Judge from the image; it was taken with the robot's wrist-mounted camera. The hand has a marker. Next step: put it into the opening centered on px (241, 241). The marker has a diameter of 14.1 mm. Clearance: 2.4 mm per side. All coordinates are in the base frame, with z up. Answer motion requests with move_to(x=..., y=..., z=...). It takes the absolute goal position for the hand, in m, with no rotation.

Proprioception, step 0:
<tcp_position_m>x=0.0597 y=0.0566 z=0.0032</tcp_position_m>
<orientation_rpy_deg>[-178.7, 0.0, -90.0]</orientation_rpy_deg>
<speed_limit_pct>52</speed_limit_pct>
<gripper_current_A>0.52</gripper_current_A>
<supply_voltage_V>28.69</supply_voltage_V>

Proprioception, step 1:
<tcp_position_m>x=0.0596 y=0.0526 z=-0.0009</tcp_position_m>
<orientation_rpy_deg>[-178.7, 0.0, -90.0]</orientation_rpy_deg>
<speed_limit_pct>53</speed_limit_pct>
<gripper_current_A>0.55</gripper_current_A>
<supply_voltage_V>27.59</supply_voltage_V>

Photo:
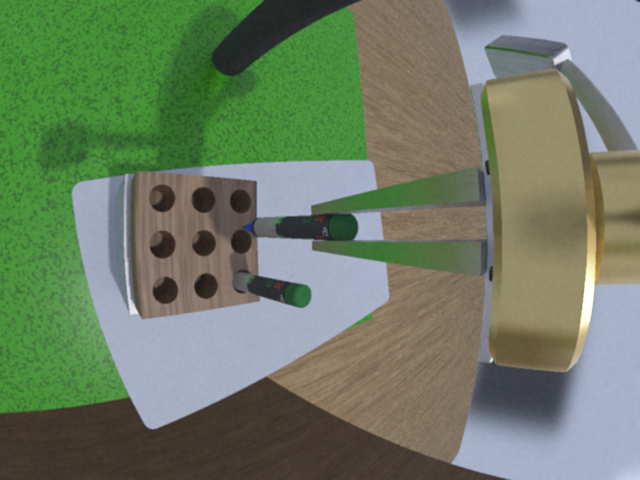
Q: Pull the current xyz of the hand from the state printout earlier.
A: x=0.0596 y=0.0526 z=-0.0009

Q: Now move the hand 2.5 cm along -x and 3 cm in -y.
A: move_to(x=0.0346, y=0.0226, z=-0.0009)

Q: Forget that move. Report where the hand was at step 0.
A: x=0.0597 y=0.0566 z=0.0032
